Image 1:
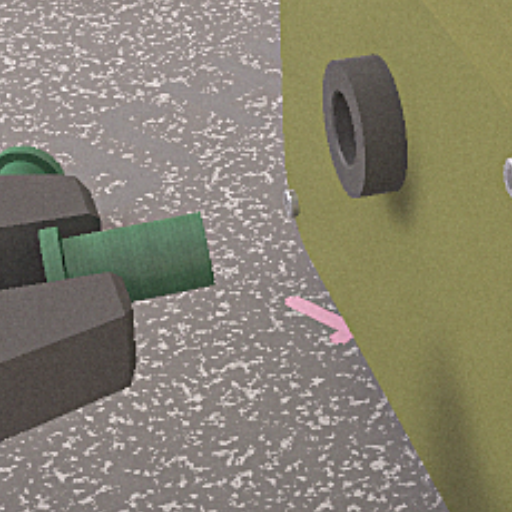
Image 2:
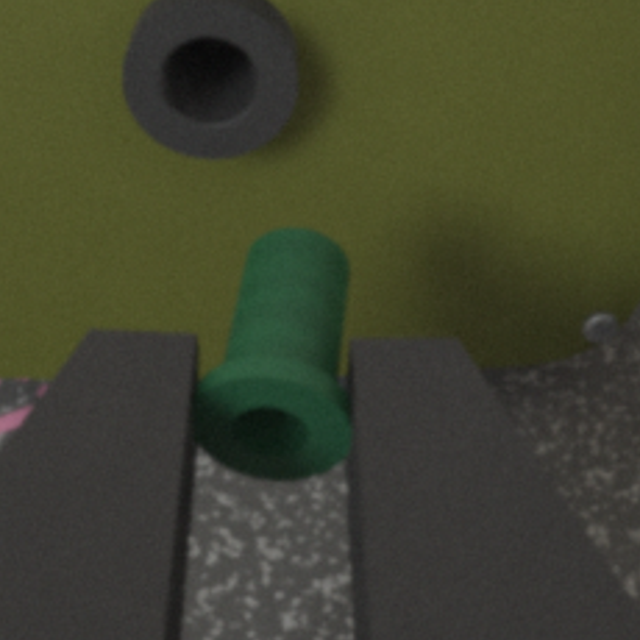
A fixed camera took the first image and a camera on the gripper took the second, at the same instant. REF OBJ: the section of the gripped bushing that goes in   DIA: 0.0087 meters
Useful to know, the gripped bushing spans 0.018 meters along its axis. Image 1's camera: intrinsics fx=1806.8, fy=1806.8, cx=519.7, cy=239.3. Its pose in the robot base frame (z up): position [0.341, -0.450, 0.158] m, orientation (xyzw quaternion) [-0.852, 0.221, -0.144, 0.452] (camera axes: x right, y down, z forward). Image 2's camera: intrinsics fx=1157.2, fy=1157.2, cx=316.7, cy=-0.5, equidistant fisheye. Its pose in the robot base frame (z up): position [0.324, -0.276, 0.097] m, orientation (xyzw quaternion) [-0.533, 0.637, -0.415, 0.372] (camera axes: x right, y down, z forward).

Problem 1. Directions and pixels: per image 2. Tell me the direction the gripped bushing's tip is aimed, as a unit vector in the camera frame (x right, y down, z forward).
[0.10, -0.48, 0.87]
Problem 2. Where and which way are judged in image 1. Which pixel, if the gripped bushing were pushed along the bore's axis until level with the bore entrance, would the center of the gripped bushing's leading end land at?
[364, 220]
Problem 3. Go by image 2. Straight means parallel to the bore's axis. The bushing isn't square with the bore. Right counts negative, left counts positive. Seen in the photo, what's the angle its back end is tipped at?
6°
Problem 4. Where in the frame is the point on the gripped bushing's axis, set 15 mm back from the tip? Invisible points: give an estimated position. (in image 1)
[77, 274]
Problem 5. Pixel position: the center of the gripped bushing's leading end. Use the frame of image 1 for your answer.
[207, 248]
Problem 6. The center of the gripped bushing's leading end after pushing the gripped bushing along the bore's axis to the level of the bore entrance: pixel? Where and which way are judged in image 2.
[297, 154]
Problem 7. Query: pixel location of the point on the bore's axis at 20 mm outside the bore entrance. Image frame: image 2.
[192, 194]
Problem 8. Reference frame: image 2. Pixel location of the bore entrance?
[209, 82]
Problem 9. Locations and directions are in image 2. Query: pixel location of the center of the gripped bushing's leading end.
[297, 267]
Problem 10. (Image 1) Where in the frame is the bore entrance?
[343, 129]
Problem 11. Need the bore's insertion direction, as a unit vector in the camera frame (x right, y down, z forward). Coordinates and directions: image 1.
[0.92, -0.17, 0.34]
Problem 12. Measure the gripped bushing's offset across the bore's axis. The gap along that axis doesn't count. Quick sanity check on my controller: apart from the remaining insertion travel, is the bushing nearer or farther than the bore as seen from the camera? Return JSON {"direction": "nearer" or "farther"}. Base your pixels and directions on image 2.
{"direction": "farther"}
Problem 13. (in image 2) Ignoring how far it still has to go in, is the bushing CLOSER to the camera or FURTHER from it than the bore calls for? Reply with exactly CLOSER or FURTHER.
FURTHER
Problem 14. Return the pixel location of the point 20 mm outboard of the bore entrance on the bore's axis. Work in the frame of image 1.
[179, 156]
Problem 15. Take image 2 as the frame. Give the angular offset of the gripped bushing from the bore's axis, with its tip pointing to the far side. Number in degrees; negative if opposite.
-7
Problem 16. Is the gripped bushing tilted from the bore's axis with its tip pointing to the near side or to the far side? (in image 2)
Near side
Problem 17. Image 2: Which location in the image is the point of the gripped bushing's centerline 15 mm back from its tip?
[275, 400]
